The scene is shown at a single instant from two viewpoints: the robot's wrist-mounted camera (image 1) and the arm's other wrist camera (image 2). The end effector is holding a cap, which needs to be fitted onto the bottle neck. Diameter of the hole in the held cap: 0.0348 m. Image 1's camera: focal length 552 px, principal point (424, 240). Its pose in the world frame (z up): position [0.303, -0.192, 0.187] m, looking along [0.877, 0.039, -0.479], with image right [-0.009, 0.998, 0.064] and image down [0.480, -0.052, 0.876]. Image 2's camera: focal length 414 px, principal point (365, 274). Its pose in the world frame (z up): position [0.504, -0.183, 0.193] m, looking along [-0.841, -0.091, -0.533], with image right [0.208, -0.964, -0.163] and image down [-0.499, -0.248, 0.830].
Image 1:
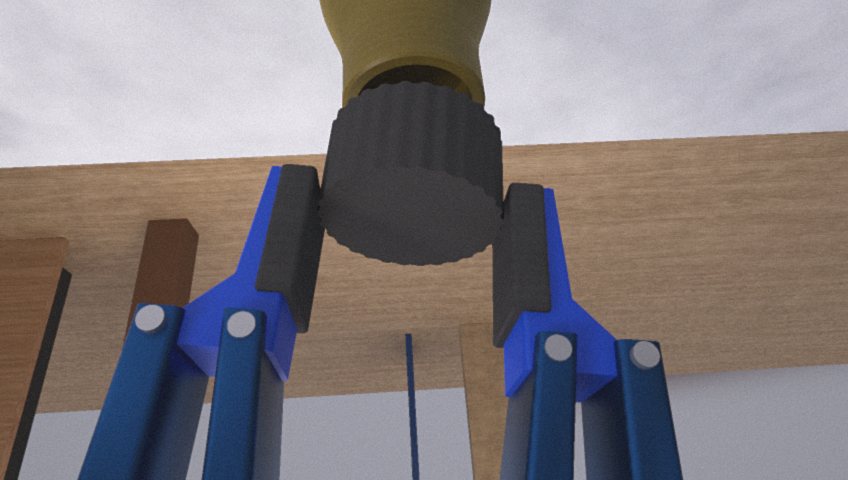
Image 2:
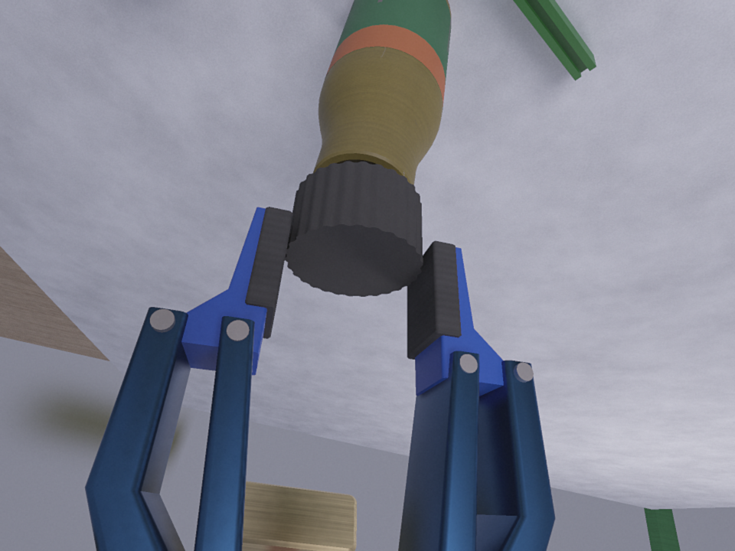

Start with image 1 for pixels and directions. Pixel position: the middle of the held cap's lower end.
(416, 144)

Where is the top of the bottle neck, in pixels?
(414, 109)

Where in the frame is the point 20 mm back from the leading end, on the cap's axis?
(410, 217)

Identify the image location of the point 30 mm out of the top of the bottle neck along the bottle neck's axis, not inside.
(422, 218)

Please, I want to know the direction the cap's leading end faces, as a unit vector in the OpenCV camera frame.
[0.05, -0.86, 0.50]

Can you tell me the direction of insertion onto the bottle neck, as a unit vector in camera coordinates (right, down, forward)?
[-0.06, -0.88, 0.48]

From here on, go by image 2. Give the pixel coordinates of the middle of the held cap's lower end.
(358, 207)

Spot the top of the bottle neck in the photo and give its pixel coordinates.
(361, 192)

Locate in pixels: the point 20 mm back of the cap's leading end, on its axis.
(354, 261)

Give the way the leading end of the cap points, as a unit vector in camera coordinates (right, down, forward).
[0.05, -0.86, 0.50]

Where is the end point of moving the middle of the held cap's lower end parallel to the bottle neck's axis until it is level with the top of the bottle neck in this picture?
(362, 187)

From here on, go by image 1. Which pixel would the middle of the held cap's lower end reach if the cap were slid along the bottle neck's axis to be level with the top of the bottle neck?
(414, 115)

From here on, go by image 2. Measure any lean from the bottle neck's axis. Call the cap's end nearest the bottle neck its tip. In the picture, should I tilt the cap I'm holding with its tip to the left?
No

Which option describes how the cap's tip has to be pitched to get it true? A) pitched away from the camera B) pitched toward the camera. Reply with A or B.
A

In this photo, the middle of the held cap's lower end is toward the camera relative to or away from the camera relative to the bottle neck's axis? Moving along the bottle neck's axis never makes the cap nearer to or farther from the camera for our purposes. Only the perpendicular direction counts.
Toward

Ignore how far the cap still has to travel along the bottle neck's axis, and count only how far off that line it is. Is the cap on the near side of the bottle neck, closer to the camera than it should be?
Yes

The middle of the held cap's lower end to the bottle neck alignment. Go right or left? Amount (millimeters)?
0 mm

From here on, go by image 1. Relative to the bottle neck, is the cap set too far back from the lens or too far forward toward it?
Too far back from the lens, 2 mm.

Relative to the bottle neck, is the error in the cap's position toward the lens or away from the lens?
Away from the lens
